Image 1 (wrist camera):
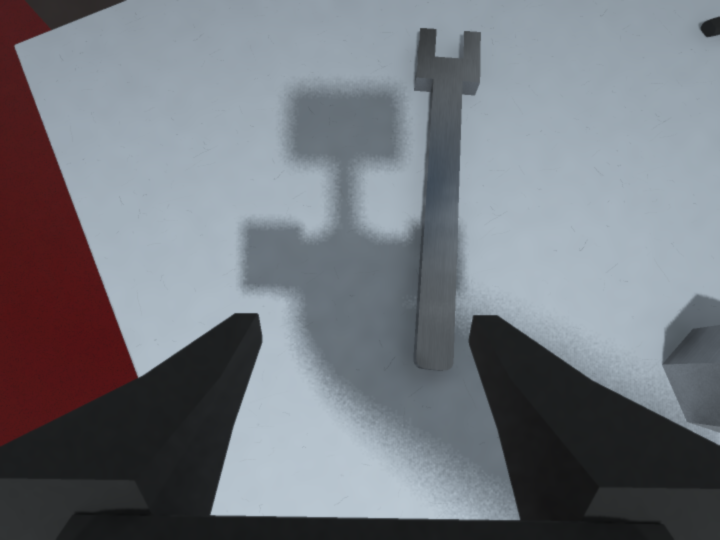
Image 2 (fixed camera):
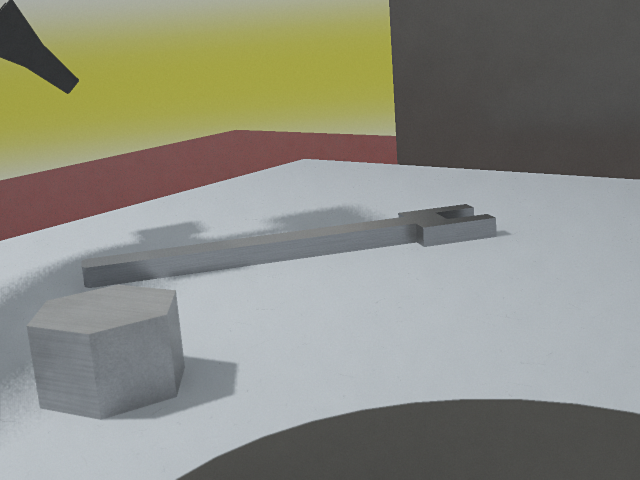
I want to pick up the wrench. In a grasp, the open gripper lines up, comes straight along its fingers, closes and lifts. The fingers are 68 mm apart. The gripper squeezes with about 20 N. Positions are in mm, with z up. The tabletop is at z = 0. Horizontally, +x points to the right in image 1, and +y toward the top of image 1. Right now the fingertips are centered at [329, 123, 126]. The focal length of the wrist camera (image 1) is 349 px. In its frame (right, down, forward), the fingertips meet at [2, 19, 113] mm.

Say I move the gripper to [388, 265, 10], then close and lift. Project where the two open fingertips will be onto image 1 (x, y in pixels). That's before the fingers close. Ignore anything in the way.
[397, 159] and [487, 159]

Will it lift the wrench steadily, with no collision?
Yes.

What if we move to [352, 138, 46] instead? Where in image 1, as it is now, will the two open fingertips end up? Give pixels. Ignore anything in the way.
[344, 319] and [467, 320]

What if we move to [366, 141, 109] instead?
[373, 285] and [551, 286]

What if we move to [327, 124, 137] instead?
[243, 319] and [475, 320]

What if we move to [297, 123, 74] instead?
[224, 341] and [369, 342]
